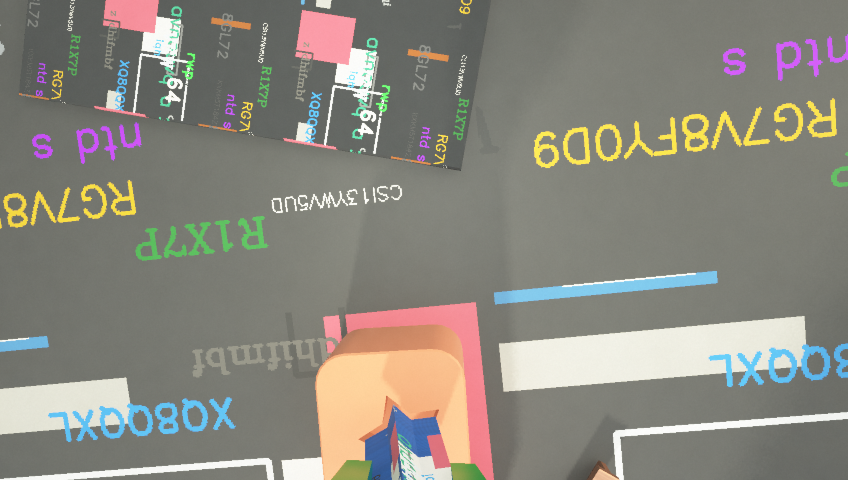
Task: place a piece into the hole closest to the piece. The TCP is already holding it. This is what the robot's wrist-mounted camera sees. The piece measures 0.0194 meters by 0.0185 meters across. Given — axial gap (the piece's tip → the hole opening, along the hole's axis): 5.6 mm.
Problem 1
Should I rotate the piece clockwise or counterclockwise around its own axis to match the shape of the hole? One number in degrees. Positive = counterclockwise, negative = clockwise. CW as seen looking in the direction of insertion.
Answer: +6.0
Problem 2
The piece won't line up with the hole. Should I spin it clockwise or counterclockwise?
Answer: Spin it 6.0° counterclockwise.
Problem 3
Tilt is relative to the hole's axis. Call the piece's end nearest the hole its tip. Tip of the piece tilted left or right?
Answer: Left
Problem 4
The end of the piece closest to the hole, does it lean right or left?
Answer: It leans left.
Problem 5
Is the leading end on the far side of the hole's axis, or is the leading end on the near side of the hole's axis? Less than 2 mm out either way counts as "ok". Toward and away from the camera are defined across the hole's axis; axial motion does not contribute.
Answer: Near side
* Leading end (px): (403, 438)
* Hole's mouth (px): (403, 437)
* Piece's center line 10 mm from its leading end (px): (407, 460)
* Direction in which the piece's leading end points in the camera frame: [-0.12, -0.12, 0.99]
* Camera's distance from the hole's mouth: 14.5 cm
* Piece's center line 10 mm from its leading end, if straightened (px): (400, 458)
